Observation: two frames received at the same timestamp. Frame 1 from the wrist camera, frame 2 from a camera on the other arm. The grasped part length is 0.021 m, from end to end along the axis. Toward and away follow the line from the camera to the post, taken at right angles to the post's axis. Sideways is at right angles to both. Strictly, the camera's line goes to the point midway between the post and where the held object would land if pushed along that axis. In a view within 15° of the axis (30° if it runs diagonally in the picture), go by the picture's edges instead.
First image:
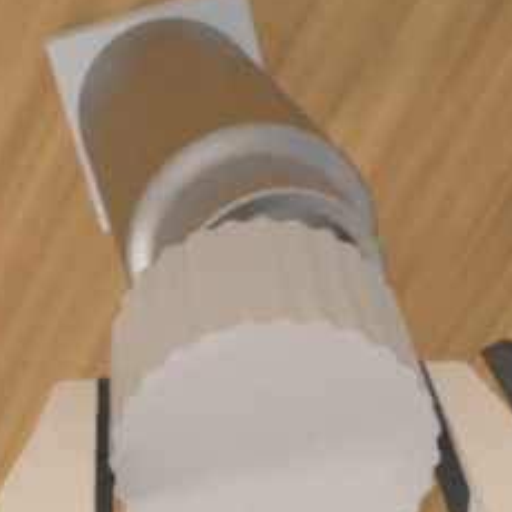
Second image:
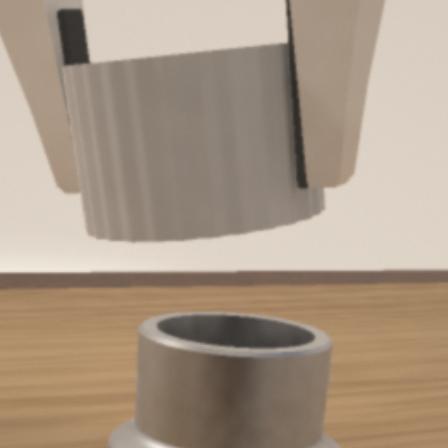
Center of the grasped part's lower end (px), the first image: (256, 349)
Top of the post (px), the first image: (281, 295)
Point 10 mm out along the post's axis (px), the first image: (300, 327)
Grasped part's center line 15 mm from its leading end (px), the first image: (269, 426)
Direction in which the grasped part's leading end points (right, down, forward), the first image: [-0.03, -0.55, 0.84]
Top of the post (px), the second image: (236, 330)
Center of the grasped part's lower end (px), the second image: (205, 218)
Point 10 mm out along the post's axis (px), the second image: (241, 257)
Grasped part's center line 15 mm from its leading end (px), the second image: (193, 101)
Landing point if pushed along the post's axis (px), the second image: (198, 323)
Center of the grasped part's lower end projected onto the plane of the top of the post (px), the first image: (231, 301)

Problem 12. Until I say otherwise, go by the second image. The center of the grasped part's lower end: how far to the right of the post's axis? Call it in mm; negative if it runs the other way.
-5.3

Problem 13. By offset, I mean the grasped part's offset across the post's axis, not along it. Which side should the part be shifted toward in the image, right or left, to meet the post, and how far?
Right, 5.3 mm

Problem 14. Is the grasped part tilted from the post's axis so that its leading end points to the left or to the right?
Right

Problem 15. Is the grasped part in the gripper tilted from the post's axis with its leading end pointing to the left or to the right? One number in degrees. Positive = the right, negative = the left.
10

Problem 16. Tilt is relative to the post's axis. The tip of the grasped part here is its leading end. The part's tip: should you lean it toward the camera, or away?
toward

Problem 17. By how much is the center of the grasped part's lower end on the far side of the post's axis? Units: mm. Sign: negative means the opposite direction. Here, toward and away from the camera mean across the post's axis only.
3.1

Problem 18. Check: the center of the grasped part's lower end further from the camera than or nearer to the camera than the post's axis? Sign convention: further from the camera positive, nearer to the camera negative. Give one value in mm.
3.1
